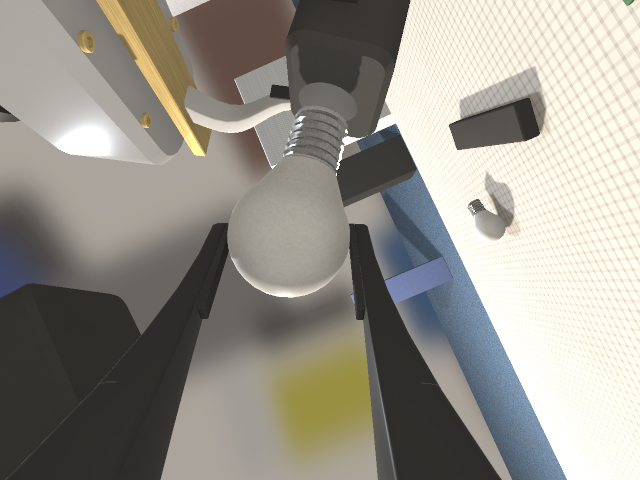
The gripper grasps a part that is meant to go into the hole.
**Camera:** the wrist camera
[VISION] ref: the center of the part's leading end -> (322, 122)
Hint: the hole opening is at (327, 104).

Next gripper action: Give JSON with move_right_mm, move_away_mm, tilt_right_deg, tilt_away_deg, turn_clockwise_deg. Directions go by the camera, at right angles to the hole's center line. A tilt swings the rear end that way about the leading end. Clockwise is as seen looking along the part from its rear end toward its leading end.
{"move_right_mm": 0.1, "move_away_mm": 0.1, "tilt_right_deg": 0, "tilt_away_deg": 0, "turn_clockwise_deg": 0}
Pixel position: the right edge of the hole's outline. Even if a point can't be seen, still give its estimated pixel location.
(356, 113)
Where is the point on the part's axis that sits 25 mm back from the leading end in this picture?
(300, 196)
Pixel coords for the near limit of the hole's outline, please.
(333, 84)
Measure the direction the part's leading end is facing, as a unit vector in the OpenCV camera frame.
[0.25, -0.93, 0.26]
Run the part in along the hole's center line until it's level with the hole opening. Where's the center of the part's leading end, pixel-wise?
(327, 103)
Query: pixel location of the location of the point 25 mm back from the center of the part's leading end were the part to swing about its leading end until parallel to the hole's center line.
(301, 196)
